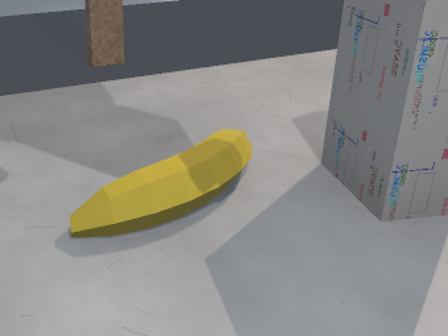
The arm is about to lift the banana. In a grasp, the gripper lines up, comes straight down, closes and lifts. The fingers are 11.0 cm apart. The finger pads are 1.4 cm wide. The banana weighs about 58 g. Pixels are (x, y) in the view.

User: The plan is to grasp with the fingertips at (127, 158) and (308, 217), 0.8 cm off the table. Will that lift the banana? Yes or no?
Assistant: Yes
